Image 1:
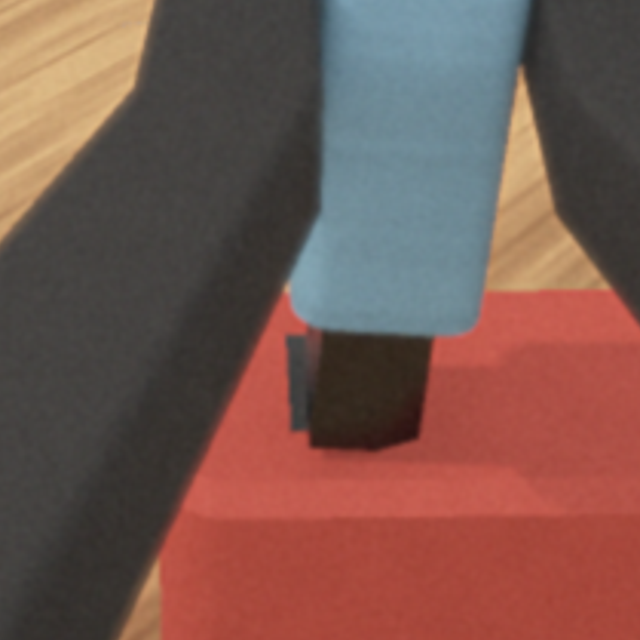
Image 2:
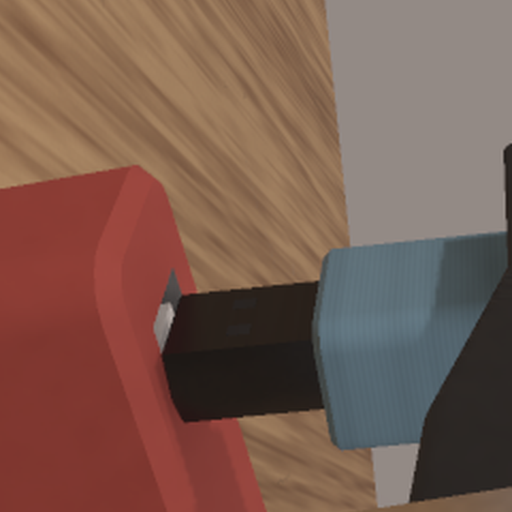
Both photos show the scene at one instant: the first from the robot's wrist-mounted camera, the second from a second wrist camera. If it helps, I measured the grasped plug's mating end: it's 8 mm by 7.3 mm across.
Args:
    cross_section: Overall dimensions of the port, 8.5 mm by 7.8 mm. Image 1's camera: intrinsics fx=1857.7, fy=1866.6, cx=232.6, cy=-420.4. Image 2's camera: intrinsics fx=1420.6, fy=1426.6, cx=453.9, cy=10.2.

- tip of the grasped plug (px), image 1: (360, 405)
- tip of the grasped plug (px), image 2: (178, 362)
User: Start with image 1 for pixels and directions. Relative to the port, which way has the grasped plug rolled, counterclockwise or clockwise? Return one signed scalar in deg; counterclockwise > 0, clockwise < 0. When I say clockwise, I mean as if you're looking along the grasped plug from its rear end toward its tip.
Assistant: -1
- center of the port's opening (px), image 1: (344, 380)
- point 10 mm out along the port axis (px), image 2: (297, 315)
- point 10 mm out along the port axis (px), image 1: (348, 263)
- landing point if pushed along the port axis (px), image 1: (360, 409)
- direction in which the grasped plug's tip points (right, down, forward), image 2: [-0.99, 0.11, 0.05]
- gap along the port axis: 0.4 mm
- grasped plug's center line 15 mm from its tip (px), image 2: (366, 343)
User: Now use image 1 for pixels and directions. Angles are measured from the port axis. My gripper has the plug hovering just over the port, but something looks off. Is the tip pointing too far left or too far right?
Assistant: Too far left.
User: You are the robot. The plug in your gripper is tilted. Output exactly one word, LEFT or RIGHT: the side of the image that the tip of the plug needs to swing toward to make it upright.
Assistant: RIGHT
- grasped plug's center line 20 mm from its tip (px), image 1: (392, 161)
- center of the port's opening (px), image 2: (176, 335)
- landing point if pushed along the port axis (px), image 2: (173, 363)
